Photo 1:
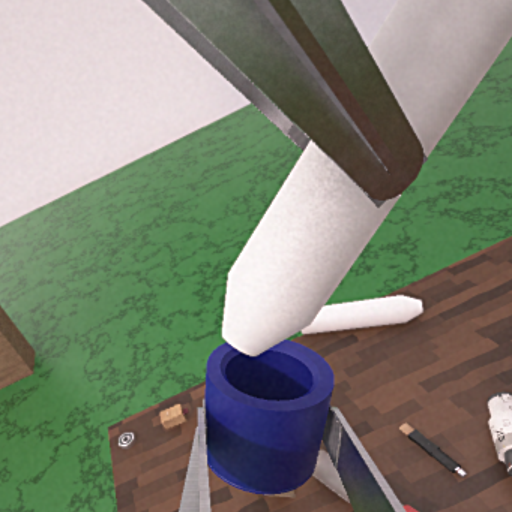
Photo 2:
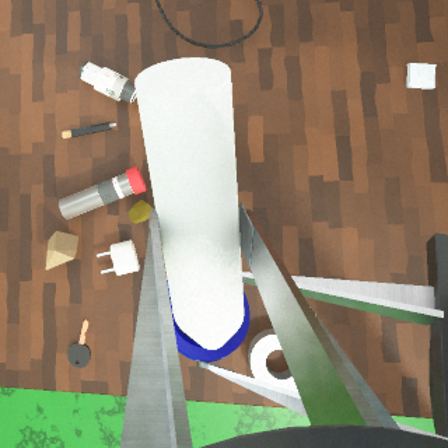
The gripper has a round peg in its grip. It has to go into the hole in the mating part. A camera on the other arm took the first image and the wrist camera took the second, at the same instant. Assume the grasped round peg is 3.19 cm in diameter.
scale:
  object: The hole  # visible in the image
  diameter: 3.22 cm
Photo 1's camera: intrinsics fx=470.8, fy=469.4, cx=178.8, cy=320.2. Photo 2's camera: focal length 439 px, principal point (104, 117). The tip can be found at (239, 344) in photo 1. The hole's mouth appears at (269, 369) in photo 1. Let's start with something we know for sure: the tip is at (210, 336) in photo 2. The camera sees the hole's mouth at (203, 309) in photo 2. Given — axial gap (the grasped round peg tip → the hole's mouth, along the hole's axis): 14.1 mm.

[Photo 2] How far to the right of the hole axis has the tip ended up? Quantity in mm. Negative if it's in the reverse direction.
1.5
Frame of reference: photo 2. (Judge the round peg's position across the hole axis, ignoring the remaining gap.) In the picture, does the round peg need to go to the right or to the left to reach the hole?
It needs to go to the left.
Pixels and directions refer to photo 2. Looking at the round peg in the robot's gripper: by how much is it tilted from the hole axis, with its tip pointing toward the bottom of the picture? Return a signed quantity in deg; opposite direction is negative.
31
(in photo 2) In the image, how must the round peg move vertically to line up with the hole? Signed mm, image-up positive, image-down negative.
+13.6 mm
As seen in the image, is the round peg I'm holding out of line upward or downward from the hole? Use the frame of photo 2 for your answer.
downward
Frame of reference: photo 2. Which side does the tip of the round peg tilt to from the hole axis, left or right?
Right
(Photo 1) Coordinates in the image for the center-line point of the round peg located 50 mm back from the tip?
(323, 215)
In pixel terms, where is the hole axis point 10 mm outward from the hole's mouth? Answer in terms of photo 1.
(272, 346)
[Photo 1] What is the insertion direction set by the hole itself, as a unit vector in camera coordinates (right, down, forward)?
[-0.01, 0.87, 0.50]
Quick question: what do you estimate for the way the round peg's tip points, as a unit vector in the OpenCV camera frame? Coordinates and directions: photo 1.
[-0.50, 0.82, 0.27]
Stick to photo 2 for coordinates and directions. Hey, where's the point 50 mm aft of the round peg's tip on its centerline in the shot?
(202, 260)
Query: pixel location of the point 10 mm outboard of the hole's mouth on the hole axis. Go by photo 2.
(204, 306)
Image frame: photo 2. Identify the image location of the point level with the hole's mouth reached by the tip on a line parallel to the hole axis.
(209, 338)
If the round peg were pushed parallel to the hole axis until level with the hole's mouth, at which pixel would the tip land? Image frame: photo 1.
(236, 377)
